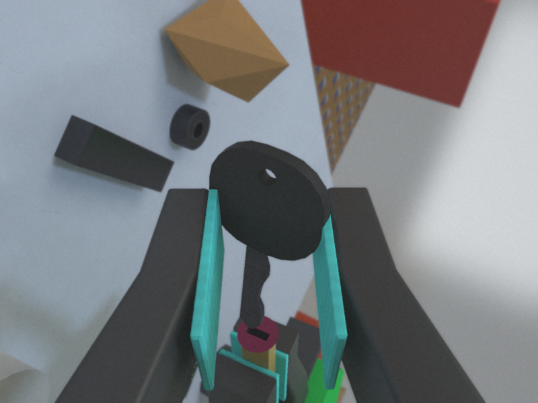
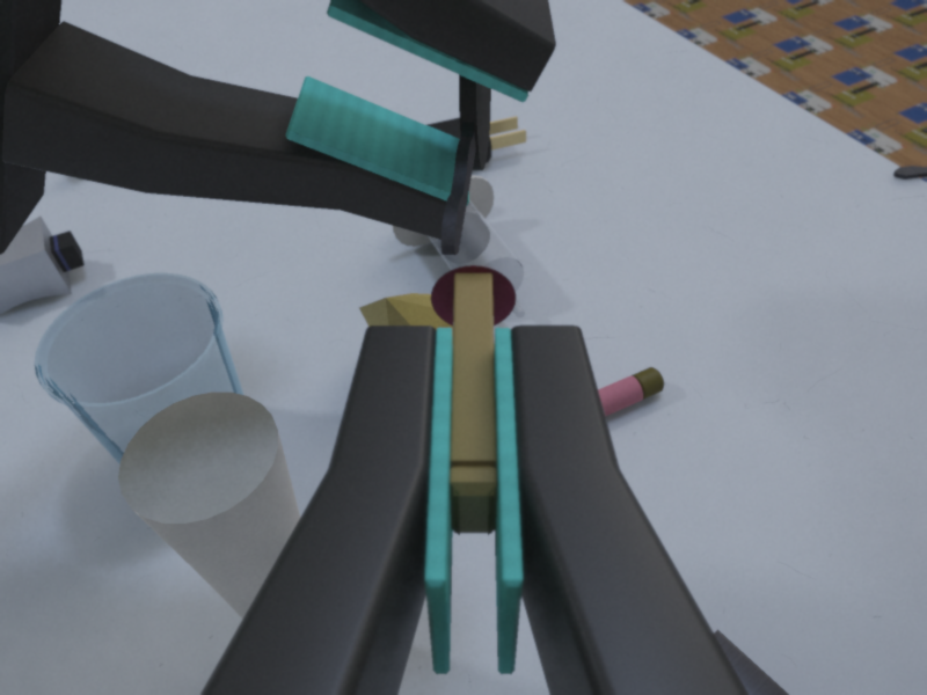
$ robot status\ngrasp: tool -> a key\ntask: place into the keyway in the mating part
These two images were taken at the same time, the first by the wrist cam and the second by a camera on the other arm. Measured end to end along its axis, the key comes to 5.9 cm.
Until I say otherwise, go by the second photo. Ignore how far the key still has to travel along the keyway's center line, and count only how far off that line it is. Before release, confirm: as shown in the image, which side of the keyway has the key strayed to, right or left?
Left
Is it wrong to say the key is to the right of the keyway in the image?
Yes
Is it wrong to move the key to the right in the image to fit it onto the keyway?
No
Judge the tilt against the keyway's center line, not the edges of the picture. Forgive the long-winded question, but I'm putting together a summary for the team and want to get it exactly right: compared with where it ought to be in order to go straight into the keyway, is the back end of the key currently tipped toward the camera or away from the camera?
Toward
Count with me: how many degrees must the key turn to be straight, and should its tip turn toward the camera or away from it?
4 degrees, toward the camera.
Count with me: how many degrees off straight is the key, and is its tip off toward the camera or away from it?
4 degrees, away from the camera.
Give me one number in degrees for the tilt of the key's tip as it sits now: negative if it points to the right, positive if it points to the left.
+6°
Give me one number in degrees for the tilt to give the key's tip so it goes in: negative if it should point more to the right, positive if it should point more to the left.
-6°
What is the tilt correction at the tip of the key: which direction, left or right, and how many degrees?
Right, 6°
